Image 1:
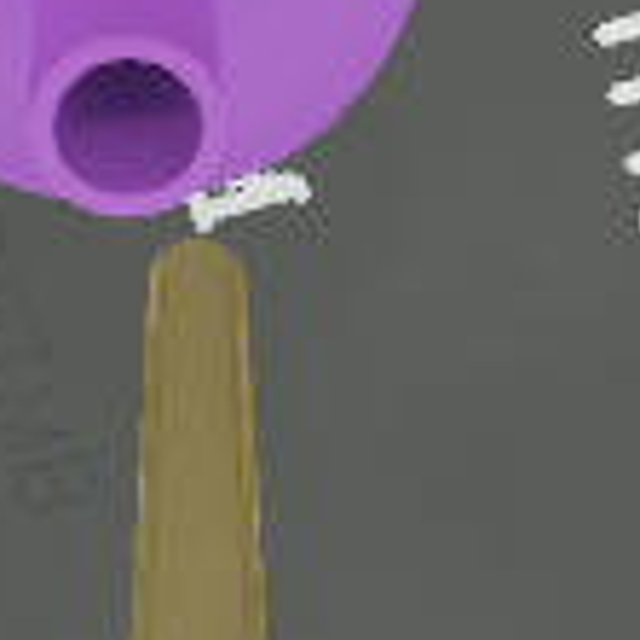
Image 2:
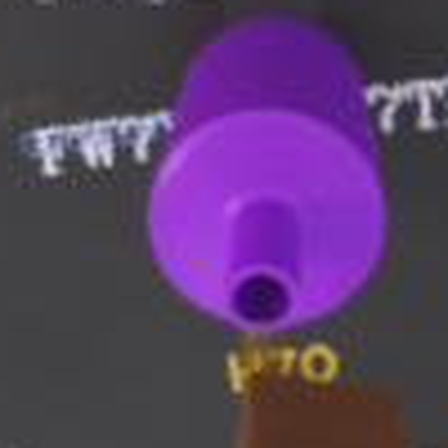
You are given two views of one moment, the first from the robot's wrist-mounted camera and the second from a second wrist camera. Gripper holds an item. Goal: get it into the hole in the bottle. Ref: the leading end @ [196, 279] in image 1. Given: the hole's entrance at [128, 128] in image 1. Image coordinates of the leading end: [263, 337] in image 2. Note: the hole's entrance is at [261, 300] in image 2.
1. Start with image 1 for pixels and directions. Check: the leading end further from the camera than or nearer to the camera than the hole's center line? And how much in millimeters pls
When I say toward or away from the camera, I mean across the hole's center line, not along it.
0 mm

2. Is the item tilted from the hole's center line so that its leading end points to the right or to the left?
Right

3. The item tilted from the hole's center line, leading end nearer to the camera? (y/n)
Yes

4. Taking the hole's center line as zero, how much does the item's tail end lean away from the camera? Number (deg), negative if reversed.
2

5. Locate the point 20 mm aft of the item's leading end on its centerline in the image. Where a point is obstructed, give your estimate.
[197, 455]

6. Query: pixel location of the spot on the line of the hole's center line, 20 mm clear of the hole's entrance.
[133, 264]

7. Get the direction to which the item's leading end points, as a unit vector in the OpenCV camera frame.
[0.01, -0.56, 0.83]

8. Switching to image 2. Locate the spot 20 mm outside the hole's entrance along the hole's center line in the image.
[258, 353]

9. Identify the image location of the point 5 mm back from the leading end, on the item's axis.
[263, 353]

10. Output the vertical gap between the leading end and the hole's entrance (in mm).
22 mm

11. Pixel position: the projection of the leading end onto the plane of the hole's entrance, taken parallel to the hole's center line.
[266, 280]

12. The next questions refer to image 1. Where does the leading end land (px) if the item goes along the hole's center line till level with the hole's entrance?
[185, 130]
